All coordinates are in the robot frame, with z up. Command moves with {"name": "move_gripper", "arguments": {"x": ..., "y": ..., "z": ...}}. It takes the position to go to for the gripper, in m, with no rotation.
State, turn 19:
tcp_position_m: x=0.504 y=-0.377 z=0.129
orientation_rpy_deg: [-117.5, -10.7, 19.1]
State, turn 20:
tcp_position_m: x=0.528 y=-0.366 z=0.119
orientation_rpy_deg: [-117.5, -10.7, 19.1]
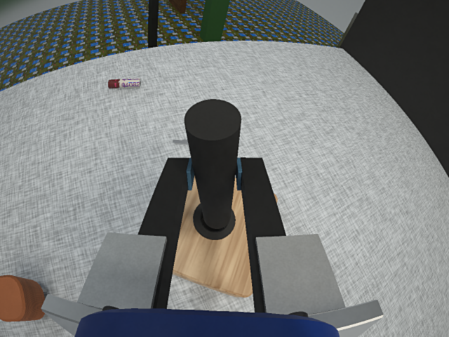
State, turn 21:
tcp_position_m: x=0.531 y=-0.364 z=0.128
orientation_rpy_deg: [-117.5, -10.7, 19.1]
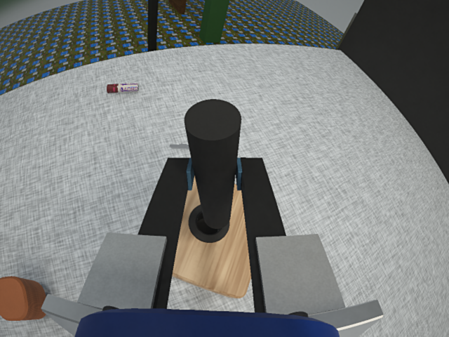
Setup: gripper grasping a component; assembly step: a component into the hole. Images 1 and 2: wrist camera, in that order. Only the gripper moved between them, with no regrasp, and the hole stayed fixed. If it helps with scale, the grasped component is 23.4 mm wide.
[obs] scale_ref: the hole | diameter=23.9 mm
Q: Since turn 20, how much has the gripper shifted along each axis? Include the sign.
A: x=0.003 y=0.002 z=0.009
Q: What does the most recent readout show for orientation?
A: [-117.5, -10.7, 19.1]
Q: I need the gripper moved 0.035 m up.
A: {"name": "move_gripper", "arguments": {"x": 0.531, "y": -0.364, "z": 0.163}}
